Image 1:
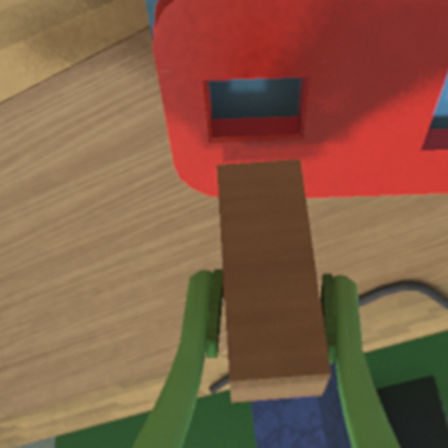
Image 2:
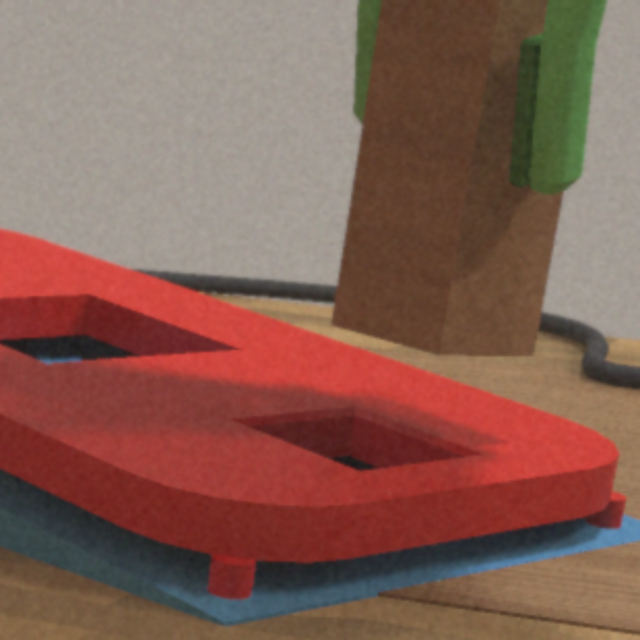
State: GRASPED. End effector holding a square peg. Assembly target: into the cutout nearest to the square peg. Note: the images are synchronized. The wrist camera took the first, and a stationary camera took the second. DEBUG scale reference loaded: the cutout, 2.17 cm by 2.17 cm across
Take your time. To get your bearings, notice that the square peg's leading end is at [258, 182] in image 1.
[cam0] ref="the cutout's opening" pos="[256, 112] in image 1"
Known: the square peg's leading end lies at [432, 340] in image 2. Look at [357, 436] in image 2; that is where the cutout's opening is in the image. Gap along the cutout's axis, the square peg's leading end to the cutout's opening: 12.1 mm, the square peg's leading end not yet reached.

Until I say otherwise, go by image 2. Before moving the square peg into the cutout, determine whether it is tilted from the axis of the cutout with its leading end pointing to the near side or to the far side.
near side
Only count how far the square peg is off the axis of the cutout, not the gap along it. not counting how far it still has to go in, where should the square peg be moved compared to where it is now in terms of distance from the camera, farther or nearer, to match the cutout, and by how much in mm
nearer, 9 mm
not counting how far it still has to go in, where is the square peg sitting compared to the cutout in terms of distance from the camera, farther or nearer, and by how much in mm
farther, 9 mm
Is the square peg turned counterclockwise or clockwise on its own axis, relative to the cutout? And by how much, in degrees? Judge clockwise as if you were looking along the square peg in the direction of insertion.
0 deg
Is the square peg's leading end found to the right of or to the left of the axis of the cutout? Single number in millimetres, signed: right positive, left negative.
8
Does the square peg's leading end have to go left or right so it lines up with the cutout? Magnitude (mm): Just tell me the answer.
left, 8 mm
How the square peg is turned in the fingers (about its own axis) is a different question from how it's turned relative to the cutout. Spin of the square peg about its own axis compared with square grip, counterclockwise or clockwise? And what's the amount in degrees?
clockwise, 1 deg
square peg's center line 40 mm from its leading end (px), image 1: [275, 353]
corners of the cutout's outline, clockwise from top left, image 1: [207, 83], [305, 79], [300, 137], [212, 140]
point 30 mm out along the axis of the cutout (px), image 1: [262, 226]
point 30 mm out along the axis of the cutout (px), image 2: [393, 203]
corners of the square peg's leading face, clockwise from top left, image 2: [330, 325], [425, 327], [533, 356], [438, 355]
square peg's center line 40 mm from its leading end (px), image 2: [486, 25]
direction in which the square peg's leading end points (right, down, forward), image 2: [-0.15, 0.95, 0.26]
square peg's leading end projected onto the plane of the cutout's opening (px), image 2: [417, 429]
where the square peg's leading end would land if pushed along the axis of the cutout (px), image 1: [256, 140]
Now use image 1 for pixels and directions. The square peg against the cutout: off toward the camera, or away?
away
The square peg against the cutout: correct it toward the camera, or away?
toward the camera
